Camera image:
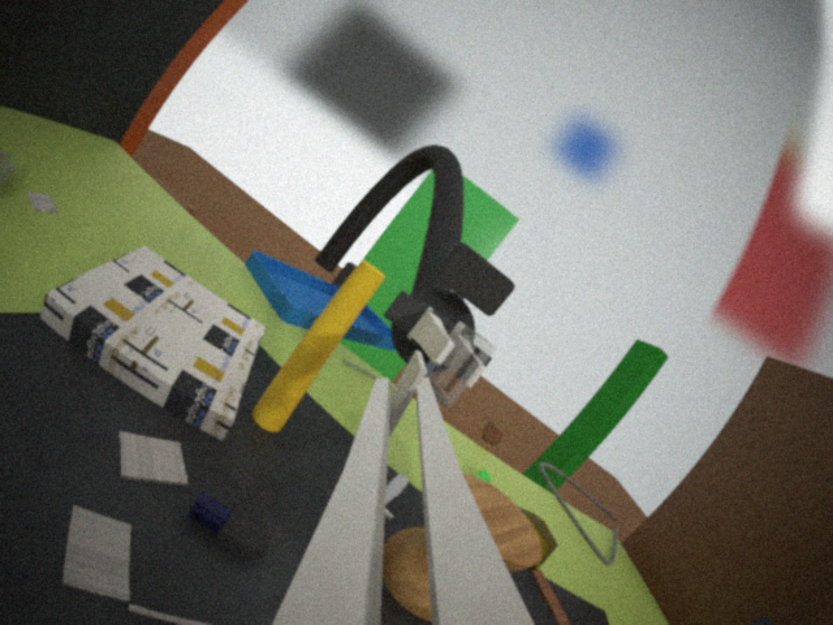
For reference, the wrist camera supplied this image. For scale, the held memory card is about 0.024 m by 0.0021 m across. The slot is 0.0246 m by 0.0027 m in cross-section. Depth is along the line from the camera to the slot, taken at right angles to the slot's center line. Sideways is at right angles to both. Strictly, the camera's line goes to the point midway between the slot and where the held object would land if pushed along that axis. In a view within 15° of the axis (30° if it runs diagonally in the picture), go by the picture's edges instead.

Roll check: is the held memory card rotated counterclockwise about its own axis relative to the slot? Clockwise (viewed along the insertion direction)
yes

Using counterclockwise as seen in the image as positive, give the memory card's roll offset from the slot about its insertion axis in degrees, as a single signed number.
9

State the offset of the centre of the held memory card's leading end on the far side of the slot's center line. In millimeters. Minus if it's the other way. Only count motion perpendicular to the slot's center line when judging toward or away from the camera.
-14.5

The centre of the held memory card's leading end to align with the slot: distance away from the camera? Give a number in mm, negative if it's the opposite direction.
14.5

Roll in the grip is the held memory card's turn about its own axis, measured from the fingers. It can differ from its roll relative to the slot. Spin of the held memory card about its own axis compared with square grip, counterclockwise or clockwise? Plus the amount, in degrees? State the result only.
30° clockwise

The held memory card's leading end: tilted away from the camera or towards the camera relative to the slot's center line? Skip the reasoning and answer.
away

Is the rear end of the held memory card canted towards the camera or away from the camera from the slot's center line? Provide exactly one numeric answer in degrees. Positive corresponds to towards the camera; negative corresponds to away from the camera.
2

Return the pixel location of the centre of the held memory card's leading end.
(403, 378)

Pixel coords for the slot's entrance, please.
(462, 370)

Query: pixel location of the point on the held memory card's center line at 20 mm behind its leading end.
(403, 393)

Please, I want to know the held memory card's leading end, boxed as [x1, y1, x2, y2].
[386, 349, 420, 405]

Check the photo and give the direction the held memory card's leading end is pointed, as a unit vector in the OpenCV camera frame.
[-0.04, -0.06, 1.00]

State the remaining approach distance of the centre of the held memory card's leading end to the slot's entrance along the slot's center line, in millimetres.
20.0 mm

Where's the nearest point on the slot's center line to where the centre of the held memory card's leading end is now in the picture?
(472, 383)

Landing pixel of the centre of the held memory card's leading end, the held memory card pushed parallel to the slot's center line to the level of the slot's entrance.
(401, 365)
